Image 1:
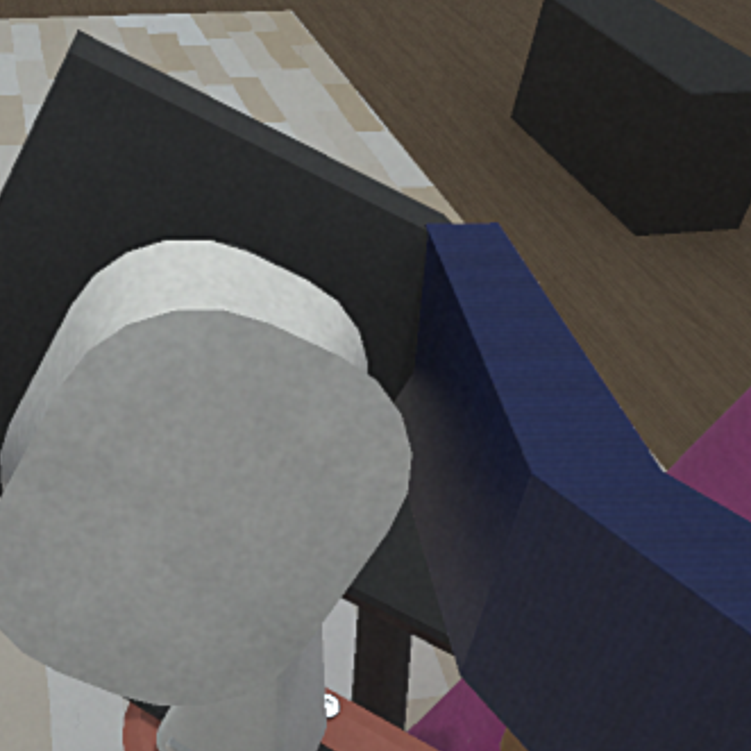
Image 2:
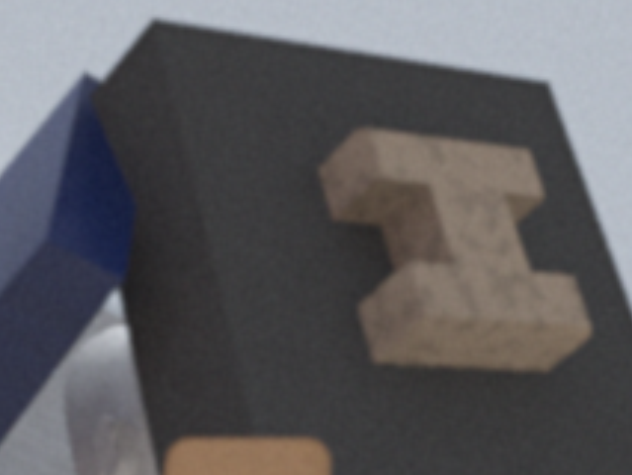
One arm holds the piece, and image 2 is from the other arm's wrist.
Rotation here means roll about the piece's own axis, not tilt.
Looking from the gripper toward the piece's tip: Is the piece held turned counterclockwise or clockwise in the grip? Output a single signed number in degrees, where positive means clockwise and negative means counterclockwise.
27
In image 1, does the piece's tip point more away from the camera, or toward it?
Away
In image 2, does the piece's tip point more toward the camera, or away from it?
Toward
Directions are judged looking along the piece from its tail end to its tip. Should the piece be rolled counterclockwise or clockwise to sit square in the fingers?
Counterclockwise
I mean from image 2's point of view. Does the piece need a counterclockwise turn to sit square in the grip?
No
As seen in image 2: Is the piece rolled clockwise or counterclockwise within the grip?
Counterclockwise
